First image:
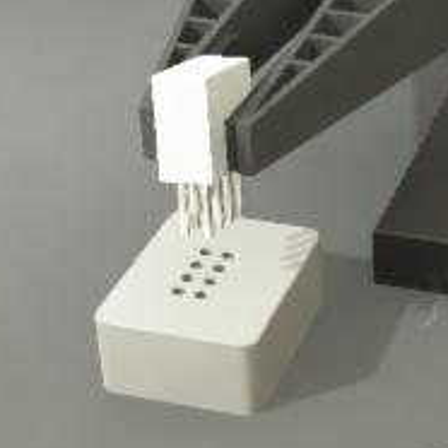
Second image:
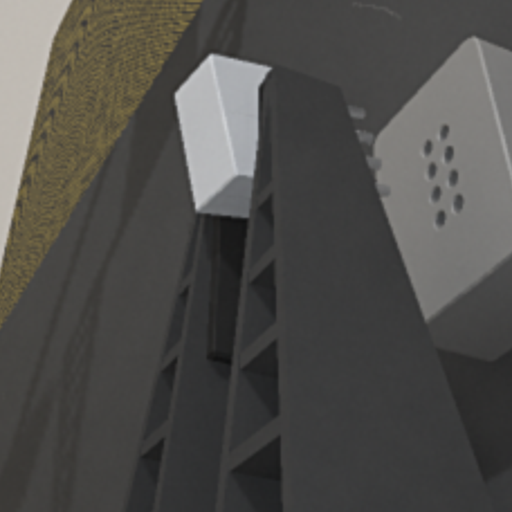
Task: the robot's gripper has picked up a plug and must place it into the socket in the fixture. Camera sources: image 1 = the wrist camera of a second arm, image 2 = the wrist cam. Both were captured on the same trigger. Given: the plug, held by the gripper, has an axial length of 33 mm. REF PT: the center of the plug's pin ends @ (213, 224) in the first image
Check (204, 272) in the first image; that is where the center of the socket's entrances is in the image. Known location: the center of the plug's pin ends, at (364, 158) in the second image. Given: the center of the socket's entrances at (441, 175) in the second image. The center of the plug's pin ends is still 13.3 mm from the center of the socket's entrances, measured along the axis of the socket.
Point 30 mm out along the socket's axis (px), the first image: (194, 148)
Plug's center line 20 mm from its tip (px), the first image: (206, 129)
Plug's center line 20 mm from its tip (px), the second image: (271, 142)
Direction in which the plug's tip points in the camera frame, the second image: [0.80, 0.20, 0.56]
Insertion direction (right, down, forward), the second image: [0.89, 0.32, 0.33]
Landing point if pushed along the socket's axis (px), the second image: (429, 179)
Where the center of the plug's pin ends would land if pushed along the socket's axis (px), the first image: (217, 278)
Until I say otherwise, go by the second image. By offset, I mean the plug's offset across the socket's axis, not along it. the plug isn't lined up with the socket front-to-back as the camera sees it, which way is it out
back, away from the camera
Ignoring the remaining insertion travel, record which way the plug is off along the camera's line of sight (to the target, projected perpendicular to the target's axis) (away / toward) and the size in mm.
Away, 3 mm
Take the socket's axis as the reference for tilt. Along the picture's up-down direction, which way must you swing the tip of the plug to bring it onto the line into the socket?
Downward
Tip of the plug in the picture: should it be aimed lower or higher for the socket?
lower
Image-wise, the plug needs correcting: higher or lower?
Higher
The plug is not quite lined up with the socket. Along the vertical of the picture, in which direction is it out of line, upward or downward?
Downward
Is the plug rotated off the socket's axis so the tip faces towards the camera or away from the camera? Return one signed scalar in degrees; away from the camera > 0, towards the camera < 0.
15
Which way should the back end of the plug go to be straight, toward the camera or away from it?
Away from the camera, by 15°.
